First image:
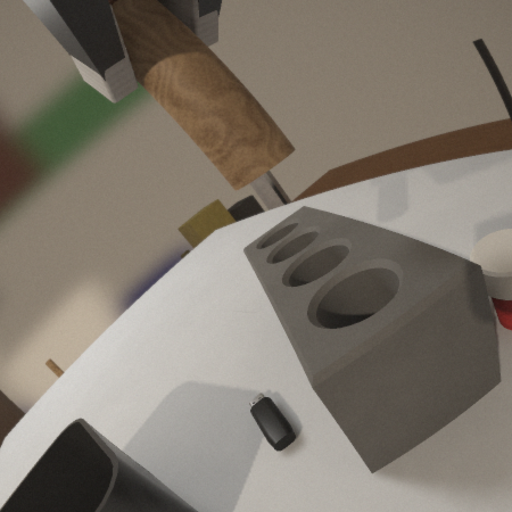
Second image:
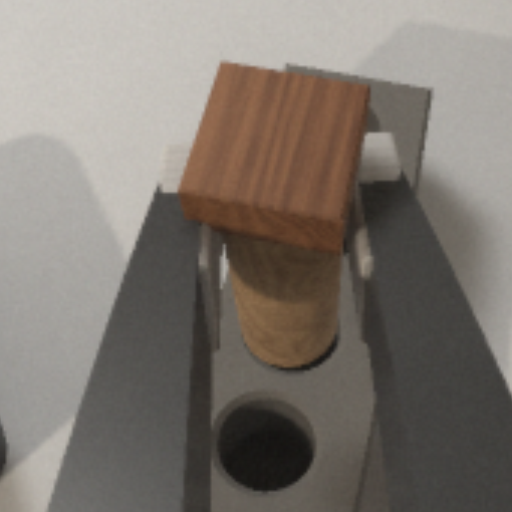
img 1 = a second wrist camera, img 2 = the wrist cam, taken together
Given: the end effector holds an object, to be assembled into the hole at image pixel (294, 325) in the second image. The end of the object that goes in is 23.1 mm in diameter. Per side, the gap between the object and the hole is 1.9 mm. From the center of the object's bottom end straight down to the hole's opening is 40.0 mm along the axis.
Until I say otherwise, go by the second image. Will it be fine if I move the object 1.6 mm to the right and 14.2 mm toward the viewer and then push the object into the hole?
Not yet. That move goes the wrong way. Shift the object 1.6 mm to the right and 14.2 mm away from the viewer. Then slide it straight in.
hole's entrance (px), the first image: [315, 261]
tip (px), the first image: [264, 169]
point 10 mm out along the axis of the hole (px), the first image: [302, 239]
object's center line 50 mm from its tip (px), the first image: [161, 53]
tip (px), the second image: [288, 321]
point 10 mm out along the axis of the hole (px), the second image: [294, 312]
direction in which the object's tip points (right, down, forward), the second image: [0.02, 0.59, 0.81]
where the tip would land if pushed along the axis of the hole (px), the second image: [287, 372]
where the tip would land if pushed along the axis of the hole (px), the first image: [331, 268]
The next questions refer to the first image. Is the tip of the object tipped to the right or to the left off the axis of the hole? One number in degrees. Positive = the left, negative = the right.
-1
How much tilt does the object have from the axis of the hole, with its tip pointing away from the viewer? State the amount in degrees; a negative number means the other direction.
1
